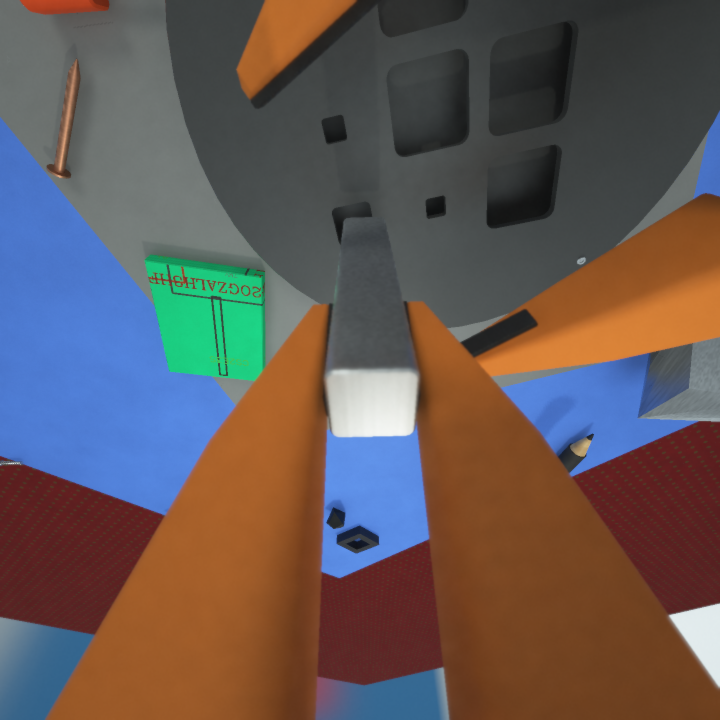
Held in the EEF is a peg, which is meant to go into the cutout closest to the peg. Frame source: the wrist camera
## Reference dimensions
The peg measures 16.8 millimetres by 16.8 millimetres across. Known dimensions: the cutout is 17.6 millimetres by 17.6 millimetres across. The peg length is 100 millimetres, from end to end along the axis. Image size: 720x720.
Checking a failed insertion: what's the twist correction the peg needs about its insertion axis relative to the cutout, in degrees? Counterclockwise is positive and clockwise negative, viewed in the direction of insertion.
9°
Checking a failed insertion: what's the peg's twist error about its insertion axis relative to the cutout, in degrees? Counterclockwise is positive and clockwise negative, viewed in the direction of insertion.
-9°
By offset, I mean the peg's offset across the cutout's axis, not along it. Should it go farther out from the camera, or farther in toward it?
Farther out from the camera, 1 mm.
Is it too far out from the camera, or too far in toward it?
Too far in toward the camera, 1 mm.
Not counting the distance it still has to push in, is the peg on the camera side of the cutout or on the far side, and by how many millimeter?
On the camera side, 1 mm.
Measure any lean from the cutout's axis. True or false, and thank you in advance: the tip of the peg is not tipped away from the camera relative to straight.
False
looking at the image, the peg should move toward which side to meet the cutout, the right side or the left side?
the left side
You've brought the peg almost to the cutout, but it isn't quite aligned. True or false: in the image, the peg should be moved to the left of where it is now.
True
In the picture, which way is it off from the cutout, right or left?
right
